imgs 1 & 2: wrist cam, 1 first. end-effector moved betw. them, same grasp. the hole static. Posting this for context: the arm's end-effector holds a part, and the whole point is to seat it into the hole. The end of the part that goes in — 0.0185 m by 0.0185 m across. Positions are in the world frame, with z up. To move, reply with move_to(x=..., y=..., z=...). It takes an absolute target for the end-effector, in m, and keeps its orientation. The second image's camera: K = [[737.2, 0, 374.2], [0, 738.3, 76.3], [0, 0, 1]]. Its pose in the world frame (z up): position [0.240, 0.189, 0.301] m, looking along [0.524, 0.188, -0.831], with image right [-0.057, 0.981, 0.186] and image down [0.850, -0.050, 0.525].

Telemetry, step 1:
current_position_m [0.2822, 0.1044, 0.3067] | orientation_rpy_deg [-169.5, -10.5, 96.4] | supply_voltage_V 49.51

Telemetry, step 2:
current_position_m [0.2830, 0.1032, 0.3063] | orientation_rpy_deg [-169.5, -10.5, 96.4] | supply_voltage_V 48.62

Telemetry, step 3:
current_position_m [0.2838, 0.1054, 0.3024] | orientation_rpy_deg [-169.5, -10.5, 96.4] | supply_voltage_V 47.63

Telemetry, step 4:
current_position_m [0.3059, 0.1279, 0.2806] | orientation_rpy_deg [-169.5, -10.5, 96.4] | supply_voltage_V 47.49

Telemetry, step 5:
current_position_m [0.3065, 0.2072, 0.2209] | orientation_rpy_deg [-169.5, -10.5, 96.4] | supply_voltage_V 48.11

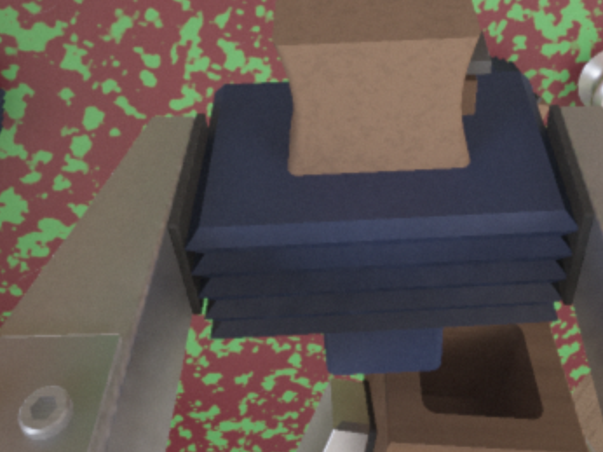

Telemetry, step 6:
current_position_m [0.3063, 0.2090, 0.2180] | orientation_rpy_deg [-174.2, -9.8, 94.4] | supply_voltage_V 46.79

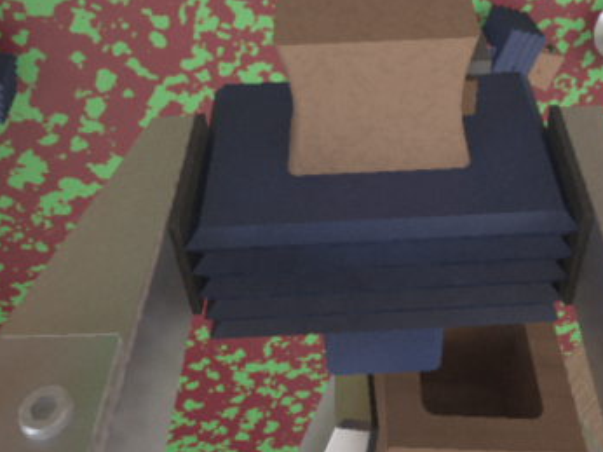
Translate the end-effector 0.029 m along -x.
move_to(x=0.2773, y=0.2090, z=0.2180)
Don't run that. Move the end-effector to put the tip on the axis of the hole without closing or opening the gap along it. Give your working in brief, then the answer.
Now at [0.3063, 0.2090, 0.2180]
Move by [0.0009, 0.0156, 0.0067]
x: 0.3063 + 0.0009 = 0.3072
y: 0.2090 + 0.0156 = 0.2246
z: 0.2180 + 0.0067 = 0.2247
=> move_to(x=0.3072, y=0.2246, z=0.2247)
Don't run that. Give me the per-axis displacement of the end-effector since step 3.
[0.0225, 0.1036, -0.0844]
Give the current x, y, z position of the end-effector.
[0.3063, 0.2090, 0.2180]
